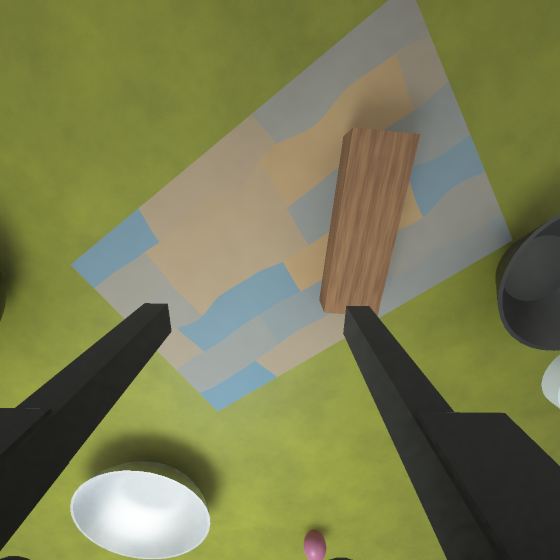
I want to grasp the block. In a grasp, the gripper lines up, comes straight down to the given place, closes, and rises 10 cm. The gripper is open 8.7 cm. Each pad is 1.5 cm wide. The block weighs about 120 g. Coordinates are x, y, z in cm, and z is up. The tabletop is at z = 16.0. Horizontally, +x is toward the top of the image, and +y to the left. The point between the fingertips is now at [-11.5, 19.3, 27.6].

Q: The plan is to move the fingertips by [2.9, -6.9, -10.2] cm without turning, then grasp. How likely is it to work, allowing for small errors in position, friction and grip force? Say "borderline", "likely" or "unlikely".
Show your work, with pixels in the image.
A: Open fingertips: [296, 230] and [398, 231]
Their height above the table: 1.4 cm
Way in: clear.
The fingers overlap it by 1.5 cm from their tips.
Width at the pads: 4.7 cm
Once gripped, the pads press on it head-on.
Weight: about 120 g
Center of mass: [361, 230], 0.1 cm horizontally from the middle of where it's gripped
The pads can hold that.
Answer: likely
